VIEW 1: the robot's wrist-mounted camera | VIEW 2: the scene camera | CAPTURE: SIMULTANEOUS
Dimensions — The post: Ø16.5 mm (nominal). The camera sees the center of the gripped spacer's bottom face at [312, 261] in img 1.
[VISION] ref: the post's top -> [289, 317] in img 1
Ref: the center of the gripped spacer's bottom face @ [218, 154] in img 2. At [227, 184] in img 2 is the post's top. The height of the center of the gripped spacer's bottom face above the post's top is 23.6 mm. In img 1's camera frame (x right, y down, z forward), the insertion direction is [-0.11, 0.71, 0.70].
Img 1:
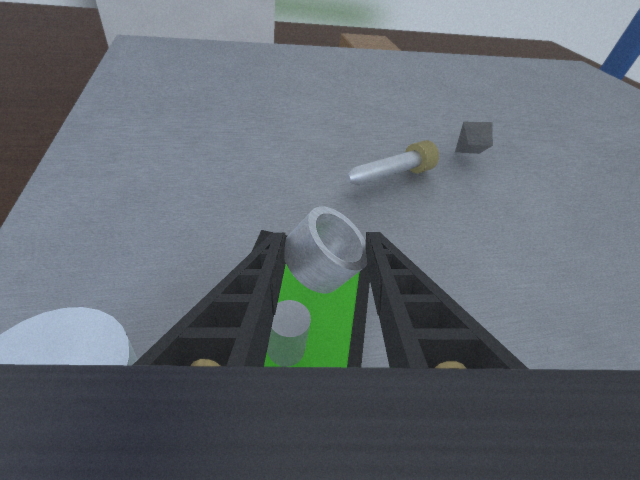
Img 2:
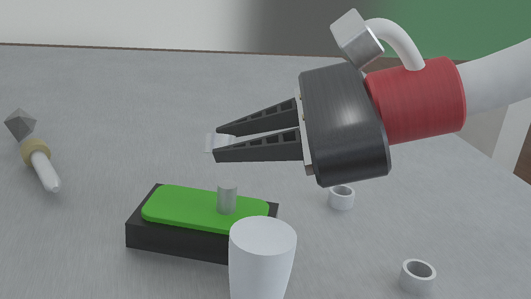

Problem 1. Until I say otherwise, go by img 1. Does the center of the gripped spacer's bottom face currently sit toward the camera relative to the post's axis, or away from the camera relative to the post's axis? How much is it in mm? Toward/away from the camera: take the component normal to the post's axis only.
away, 10 mm
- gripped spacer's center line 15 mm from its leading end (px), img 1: [338, 238]
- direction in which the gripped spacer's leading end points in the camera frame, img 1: [-0.58, 0.57, 0.58]
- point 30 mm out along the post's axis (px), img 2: [229, 151]
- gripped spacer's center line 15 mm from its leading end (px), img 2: [219, 136]
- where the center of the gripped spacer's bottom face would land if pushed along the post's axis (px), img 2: [216, 179]
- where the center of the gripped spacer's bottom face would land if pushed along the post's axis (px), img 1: [306, 299]

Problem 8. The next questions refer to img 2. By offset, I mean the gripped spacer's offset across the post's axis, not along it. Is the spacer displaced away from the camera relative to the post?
Yes
